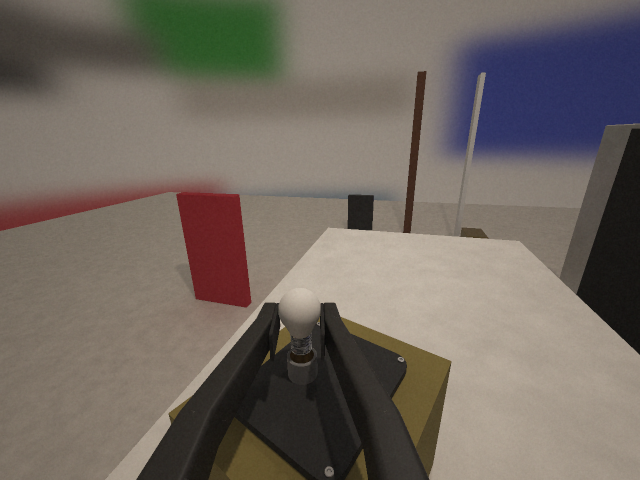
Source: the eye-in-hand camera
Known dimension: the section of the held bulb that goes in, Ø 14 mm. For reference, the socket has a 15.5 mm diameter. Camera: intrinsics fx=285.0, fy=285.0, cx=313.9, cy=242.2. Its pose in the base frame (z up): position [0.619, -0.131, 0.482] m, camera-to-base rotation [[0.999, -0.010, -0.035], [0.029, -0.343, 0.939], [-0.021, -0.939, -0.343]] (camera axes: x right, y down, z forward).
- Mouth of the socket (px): (301, 354)
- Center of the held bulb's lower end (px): (301, 348)
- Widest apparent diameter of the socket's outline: 24 px
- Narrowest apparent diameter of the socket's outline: 17 px
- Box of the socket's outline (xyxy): [289, 346, 313, 363]
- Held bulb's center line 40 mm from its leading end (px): (299, 295)
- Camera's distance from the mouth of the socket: 19.7 cm
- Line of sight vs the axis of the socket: 49°
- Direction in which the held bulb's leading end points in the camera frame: [0.02, 0.94, 0.34]
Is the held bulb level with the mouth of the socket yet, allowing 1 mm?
Yes
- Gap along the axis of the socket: 0.2 mm
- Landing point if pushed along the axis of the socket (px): (301, 349)
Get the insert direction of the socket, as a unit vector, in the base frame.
[0.00, 0.00, -1.00]
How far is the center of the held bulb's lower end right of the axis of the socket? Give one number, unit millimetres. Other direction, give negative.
-0.2
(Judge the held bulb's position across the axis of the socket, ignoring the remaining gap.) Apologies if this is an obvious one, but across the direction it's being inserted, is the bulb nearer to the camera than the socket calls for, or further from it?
further
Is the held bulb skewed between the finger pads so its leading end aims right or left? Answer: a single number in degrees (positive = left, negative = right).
-1
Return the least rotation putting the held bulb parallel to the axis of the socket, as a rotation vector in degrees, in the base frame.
[0, 0, 0]
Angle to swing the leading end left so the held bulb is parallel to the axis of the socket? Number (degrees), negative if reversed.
0
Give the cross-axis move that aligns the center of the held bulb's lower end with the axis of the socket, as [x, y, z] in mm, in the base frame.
[0.7, -5.3, 0.0]
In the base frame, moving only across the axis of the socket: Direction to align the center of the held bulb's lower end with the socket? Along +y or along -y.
-y
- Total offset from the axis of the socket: 5.3 mm
